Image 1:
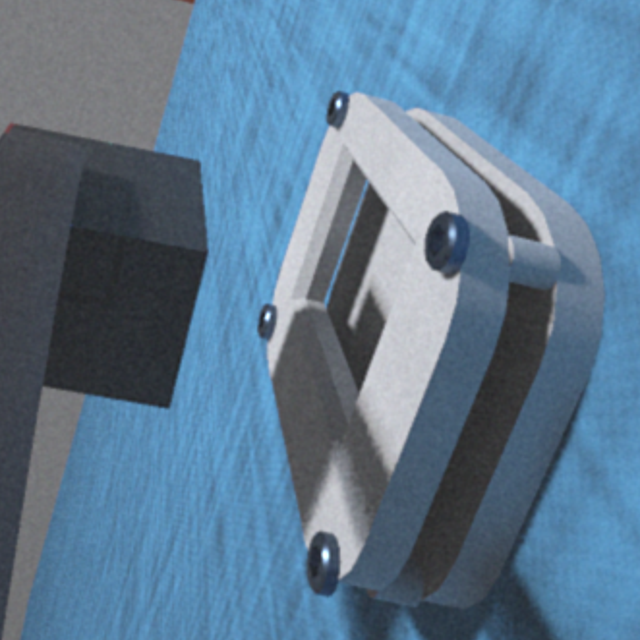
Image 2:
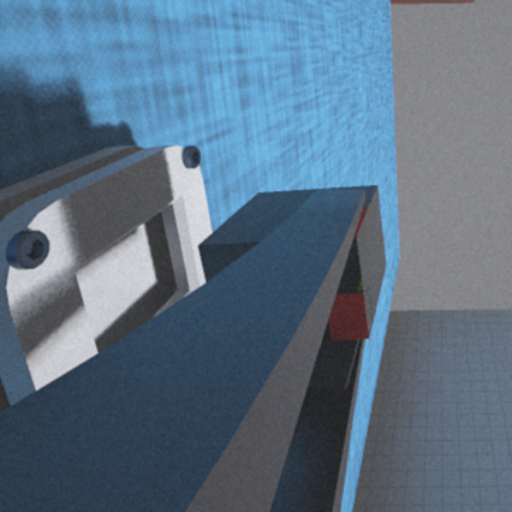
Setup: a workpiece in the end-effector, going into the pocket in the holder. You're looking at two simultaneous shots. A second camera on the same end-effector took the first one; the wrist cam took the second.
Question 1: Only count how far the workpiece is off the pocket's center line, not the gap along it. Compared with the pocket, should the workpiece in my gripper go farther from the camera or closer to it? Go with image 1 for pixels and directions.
It should go closer to the camera.

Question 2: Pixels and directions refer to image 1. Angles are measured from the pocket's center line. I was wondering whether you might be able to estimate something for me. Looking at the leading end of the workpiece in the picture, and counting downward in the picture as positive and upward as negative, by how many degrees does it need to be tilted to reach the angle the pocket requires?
+3°

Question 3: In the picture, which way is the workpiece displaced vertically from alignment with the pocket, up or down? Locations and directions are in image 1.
Down

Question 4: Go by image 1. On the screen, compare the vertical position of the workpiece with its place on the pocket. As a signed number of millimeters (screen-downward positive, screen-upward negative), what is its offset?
+4.7 mm
